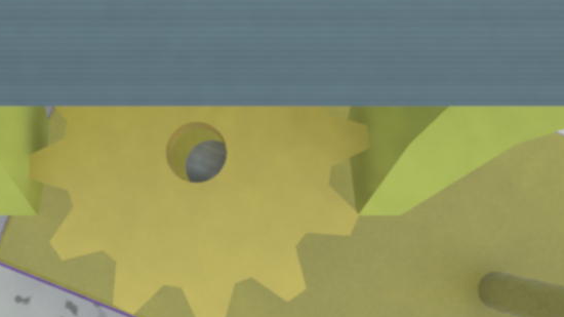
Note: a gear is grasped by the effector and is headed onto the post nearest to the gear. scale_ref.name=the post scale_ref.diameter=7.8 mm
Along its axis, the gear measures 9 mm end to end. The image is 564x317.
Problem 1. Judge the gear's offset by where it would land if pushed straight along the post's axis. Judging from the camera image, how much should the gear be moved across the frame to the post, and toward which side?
1.8 mm toward the right
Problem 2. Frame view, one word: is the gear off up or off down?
up
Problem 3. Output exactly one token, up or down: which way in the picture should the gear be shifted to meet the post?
down
